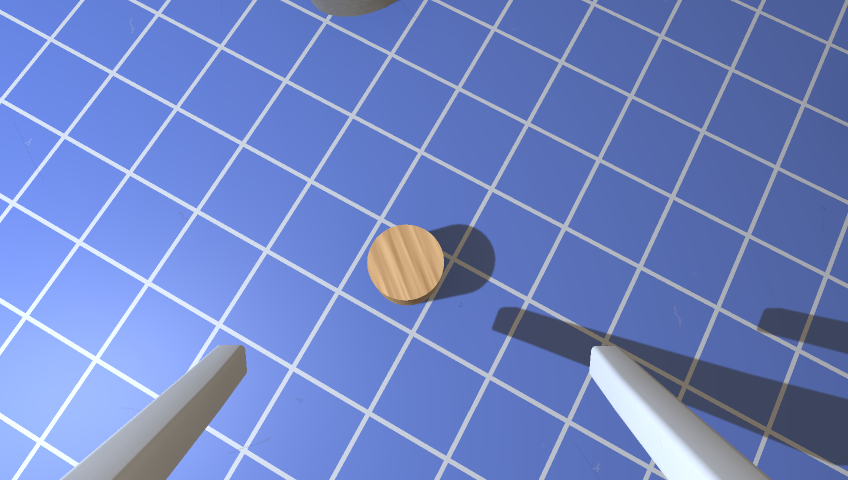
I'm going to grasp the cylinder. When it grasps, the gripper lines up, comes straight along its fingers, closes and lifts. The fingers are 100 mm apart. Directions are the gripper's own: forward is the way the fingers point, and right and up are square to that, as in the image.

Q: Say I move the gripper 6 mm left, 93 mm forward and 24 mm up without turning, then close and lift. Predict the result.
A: It slips out as the fingers close.

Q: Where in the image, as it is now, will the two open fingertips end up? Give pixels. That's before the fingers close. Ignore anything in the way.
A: (299, 218) and (514, 220)

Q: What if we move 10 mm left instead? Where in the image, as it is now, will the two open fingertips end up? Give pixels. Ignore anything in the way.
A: (210, 360) and (554, 361)

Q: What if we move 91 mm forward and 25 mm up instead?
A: (311, 219) and (528, 220)
